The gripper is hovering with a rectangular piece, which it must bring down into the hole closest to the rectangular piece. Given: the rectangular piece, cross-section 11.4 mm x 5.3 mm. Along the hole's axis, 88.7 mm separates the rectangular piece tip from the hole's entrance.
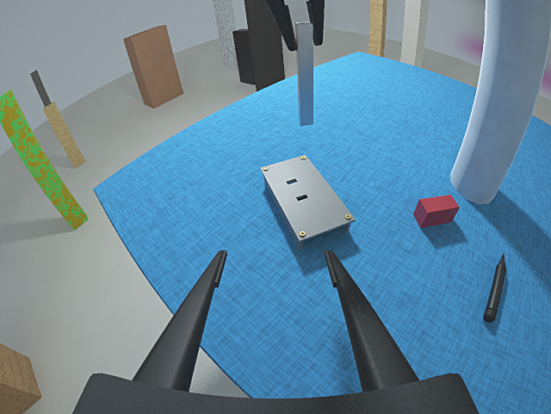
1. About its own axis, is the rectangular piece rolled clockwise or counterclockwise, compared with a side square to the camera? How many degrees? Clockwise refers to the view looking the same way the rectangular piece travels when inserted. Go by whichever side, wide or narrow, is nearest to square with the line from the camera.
Unclear from this view: somewhere between 1 degree counterclockwise and 32 degrees counterclockwise. A closer look or another angle would help.
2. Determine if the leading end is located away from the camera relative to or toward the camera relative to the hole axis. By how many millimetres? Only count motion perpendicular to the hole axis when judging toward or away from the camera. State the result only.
0.3 mm toward
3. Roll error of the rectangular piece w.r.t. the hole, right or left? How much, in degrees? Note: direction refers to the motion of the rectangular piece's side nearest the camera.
Unclear from this view: somewhere between 20 degrees left and 11 degrees right. A closer look or another angle would help.
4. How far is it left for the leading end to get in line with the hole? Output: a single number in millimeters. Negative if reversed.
5.3
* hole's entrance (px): (302, 197)
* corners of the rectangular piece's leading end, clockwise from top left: (299, 124), (310, 122), (312, 124), (301, 126)
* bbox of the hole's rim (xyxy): [296, 194, 308, 200]
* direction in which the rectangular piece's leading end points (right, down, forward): [0.07, 0.69, 0.72]
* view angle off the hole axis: 45 degrees
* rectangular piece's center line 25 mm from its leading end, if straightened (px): (305, 97)
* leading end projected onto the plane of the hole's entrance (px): (307, 197)
